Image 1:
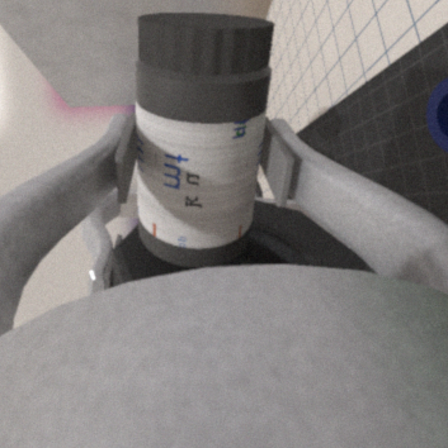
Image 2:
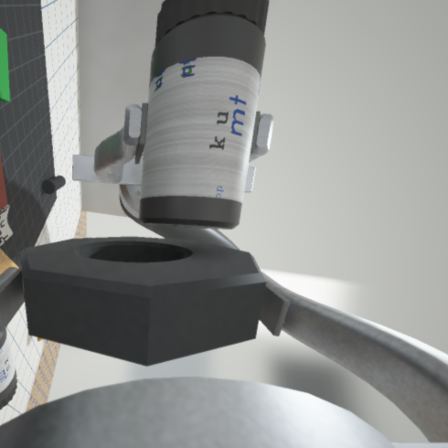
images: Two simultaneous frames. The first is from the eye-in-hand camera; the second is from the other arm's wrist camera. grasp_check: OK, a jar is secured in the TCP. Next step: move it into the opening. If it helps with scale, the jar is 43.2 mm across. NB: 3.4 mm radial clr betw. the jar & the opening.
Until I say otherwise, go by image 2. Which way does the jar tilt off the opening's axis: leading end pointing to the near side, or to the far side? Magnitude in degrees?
Near side, 6 degrees
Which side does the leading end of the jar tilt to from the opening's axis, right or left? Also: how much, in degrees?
Left, 2 degrees
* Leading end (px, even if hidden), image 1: (193, 229)
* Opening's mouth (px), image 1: (249, 256)
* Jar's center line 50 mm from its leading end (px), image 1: (200, 110)
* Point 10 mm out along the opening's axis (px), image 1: (253, 235)
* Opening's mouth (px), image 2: (132, 249)
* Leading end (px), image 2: (186, 226)
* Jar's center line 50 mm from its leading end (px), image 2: (199, 104)
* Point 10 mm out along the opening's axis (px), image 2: (133, 227)
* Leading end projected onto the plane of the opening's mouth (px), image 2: (183, 250)
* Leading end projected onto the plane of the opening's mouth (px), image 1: (191, 252)
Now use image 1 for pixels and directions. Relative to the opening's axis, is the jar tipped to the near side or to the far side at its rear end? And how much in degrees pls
Near side, 6 degrees
